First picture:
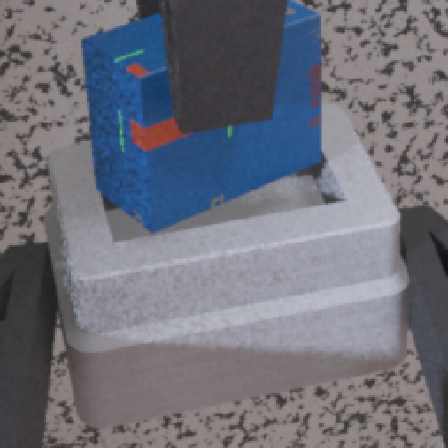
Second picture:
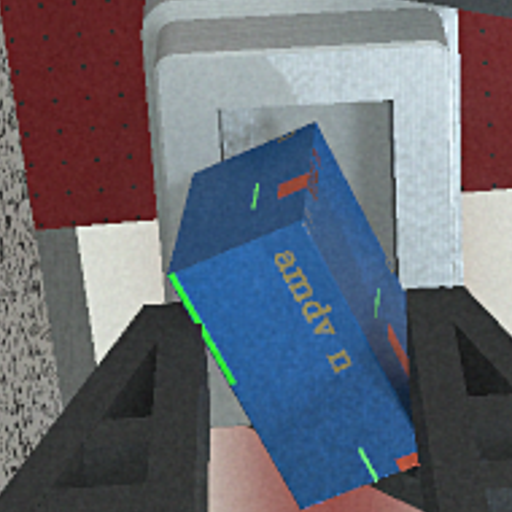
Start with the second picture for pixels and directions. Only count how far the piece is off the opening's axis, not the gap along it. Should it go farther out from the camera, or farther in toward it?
Farther in toward the camera, 0.9 mm.
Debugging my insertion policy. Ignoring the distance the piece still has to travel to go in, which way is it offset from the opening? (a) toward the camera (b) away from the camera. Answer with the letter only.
b
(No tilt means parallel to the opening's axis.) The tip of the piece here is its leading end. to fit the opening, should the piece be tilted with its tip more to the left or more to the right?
left
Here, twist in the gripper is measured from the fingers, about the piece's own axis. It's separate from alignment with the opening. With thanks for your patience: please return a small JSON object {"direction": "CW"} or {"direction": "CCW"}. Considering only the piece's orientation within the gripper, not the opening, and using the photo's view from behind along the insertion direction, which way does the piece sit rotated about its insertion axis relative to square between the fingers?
{"direction": "CCW"}
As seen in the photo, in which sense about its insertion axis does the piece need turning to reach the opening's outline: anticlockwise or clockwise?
clockwise
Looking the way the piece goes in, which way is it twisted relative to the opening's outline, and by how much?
Counterclockwise, 23°
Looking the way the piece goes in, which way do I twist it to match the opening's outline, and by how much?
Clockwise, 23°
